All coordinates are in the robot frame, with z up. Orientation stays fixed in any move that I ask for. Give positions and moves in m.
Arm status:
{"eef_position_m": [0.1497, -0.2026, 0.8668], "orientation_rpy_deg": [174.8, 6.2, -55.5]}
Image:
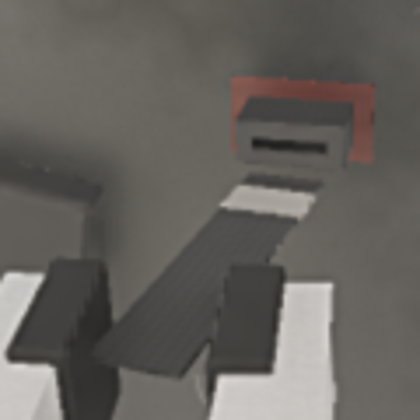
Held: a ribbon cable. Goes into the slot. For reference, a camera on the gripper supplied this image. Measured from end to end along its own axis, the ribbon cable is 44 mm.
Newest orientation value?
[174.8, 6.2, -55.5]
